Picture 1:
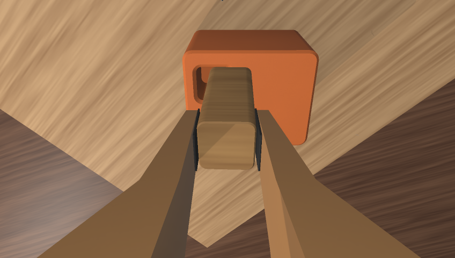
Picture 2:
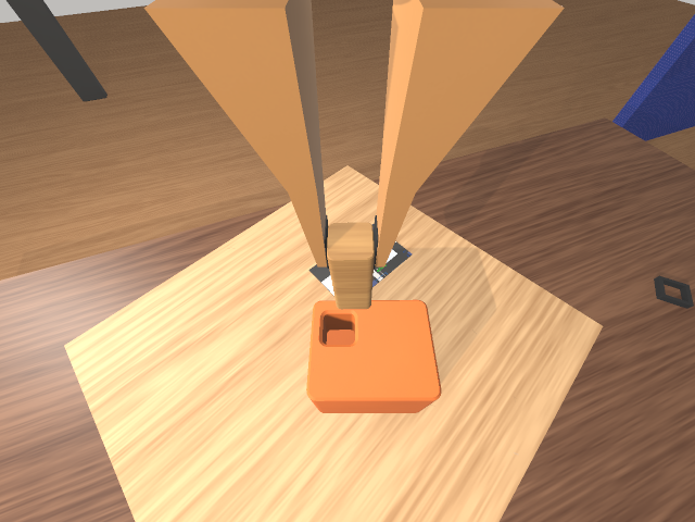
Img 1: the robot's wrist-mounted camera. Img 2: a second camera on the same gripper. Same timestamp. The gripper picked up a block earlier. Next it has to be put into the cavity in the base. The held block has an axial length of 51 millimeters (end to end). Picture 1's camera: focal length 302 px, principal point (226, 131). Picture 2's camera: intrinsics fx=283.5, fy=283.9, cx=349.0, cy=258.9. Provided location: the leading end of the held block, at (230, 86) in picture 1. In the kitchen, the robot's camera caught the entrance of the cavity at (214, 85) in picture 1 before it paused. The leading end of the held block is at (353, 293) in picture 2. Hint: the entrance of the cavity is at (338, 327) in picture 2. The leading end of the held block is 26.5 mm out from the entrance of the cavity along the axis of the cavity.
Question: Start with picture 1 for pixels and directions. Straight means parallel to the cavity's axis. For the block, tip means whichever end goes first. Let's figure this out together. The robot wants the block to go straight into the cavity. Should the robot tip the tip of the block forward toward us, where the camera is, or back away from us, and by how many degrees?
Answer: Back away from us, 2 degrees.
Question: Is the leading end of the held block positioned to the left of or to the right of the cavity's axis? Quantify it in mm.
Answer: Right, 9 mm
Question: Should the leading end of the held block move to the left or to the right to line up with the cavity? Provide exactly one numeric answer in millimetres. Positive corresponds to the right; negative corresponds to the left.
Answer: -9
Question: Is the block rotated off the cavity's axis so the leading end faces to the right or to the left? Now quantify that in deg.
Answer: Right, 1°
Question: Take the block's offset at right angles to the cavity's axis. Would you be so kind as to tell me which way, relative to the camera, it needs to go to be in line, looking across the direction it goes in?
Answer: Away from the camera
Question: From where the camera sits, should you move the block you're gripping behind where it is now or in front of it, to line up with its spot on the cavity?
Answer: Behind
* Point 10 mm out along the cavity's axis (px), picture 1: (213, 91)
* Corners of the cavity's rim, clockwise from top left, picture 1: (195, 67), (232, 67), (231, 101), (197, 101)
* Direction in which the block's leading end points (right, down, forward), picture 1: [0.04, -0.53, 0.85]
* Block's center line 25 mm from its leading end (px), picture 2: (352, 271)
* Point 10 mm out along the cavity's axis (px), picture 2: (338, 321)
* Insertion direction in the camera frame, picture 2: [0.02, 0.57, 0.82]
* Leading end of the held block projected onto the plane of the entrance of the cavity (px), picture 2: (353, 313)
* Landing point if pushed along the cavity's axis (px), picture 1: (230, 68)
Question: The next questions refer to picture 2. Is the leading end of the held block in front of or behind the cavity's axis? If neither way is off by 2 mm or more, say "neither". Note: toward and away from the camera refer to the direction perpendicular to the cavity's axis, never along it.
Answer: Behind
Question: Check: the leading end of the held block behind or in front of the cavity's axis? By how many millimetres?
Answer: Behind, 9 mm
